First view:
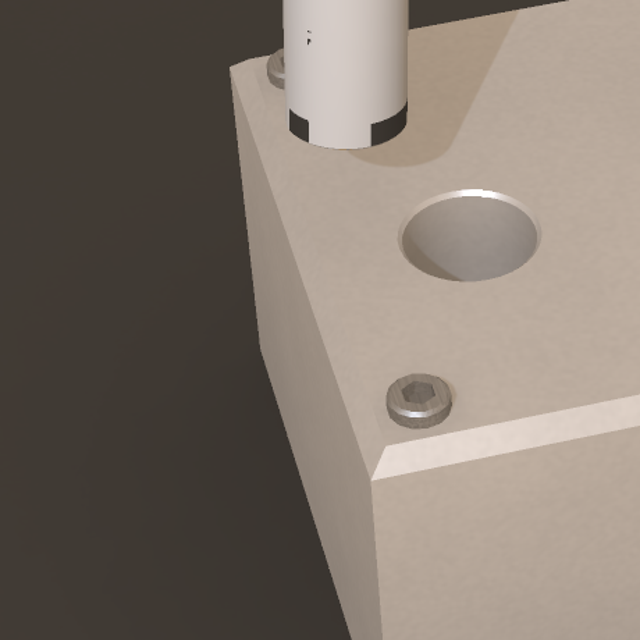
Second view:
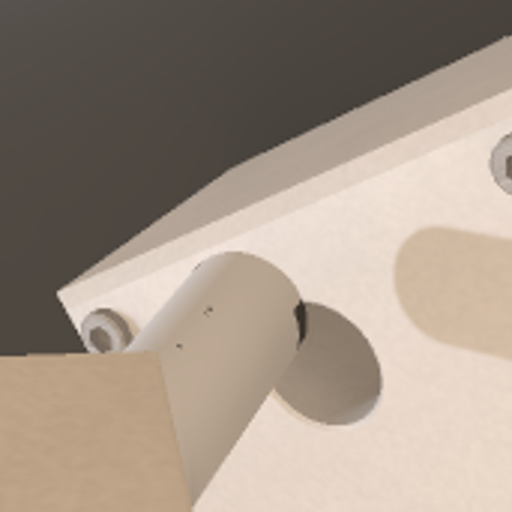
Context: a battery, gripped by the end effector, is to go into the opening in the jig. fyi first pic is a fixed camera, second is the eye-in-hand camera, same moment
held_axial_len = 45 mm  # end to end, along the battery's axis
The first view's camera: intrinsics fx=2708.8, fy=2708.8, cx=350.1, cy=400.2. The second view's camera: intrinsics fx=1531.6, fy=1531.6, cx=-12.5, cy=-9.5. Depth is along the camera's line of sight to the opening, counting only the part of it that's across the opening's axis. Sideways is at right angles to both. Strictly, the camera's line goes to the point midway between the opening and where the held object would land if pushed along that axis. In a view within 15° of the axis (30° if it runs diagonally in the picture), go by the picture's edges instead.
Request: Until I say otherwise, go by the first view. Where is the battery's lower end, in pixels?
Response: (346, 122)

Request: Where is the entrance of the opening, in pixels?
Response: (469, 234)

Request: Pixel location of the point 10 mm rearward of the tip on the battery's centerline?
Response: (345, 18)

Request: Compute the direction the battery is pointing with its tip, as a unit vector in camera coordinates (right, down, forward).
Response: [0.00, 0.82, 0.58]

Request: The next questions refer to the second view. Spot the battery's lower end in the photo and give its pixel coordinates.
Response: (247, 308)

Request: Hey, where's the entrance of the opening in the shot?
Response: (316, 366)

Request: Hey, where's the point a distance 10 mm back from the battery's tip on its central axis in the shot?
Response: (202, 366)

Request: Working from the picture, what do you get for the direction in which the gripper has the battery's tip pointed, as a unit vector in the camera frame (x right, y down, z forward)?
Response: [0.49, -0.28, 0.83]

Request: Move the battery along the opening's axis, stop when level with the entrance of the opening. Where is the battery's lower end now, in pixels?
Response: (306, 256)

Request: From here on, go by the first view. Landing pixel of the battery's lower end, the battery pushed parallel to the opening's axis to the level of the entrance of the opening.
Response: (353, 220)

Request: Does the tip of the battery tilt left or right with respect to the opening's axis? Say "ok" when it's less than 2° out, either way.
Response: Left

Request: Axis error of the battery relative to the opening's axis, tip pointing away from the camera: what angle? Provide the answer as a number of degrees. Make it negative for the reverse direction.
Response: -8

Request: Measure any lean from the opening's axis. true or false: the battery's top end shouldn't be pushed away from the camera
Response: true

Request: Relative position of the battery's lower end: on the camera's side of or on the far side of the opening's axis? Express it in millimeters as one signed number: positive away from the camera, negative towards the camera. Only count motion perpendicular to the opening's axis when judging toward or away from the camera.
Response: 3

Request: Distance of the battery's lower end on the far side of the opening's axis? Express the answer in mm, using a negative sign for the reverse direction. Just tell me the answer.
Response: 3
